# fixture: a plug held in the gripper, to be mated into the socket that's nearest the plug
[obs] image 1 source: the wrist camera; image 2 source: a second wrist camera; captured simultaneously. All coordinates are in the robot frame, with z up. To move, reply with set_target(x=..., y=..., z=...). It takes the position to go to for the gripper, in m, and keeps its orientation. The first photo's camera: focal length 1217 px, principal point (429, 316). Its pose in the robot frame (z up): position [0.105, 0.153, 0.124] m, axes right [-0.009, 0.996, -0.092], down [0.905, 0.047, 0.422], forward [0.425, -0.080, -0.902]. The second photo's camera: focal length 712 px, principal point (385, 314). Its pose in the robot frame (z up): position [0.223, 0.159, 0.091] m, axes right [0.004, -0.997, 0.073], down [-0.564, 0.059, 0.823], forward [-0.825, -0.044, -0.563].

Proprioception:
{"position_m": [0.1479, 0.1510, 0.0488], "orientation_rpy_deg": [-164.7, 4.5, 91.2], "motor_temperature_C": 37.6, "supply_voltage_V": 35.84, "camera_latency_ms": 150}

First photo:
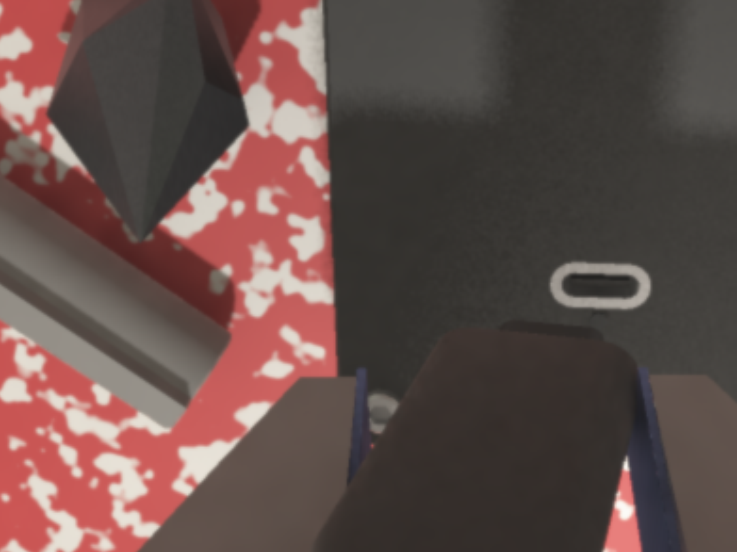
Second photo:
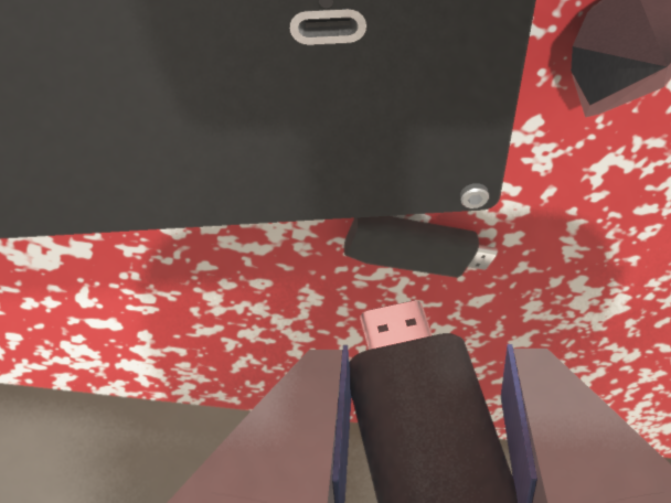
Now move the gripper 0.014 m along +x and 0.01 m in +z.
set_target(x=0.1619, y=0.1510, z=0.0588)
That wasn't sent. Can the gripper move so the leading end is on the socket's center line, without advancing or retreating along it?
set_target(x=0.1615, y=0.1571, z=0.0488)
